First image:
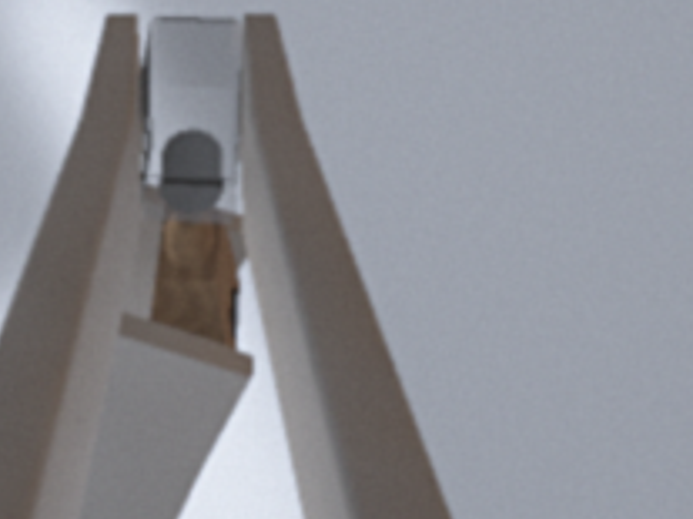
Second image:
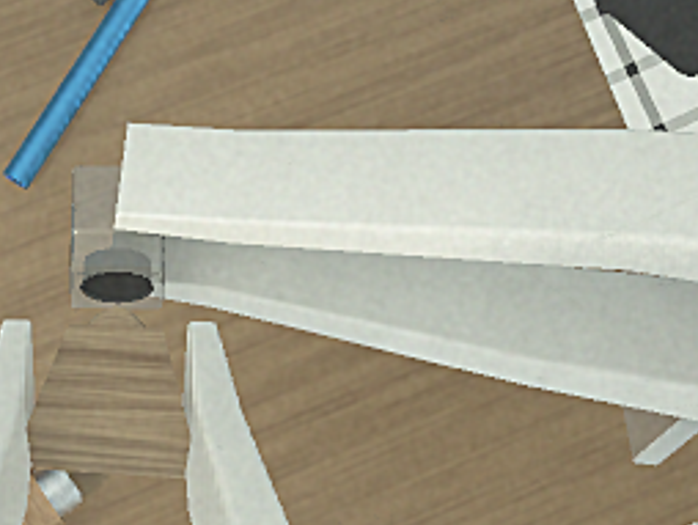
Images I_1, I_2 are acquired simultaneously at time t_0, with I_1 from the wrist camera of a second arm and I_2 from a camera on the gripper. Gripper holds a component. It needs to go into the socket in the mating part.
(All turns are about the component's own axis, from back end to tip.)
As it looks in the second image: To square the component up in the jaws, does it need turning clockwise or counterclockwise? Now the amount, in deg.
0.0°
